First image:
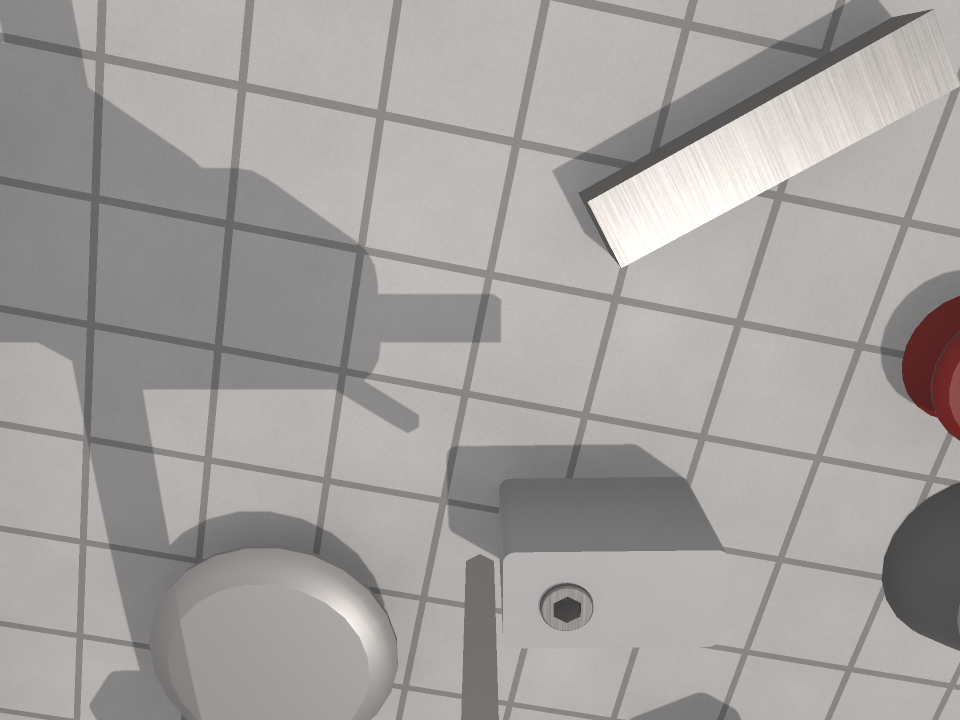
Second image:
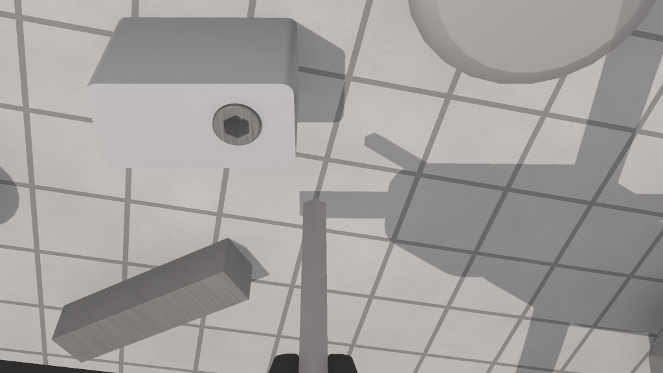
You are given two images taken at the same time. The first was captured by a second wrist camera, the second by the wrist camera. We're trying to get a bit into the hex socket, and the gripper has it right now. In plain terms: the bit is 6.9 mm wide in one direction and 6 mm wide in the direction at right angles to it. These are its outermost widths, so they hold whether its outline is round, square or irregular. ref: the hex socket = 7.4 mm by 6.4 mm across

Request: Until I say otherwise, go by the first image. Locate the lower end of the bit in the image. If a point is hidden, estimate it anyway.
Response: x=480, y=566

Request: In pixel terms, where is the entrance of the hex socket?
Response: x=567, y=609

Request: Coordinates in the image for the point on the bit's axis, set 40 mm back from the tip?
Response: x=480, y=706

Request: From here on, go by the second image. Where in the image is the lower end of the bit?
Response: x=314, y=207

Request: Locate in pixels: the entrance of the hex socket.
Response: x=236, y=126

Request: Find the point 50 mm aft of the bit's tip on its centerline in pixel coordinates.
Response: x=313, y=365

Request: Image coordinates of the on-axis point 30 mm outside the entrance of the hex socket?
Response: x=224, y=203

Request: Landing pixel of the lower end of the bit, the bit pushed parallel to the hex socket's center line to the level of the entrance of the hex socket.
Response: x=314, y=182

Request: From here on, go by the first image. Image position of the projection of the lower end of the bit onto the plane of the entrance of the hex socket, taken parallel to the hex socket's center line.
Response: x=480, y=541

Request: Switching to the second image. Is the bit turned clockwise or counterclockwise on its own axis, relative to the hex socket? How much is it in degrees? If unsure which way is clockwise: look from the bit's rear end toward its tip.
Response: clockwise, 1 degree

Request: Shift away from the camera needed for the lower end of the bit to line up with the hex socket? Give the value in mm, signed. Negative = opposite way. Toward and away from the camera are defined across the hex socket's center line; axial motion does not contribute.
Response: -16.6

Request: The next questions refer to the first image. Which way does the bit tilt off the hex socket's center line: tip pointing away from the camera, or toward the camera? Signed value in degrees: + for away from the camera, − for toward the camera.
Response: 0
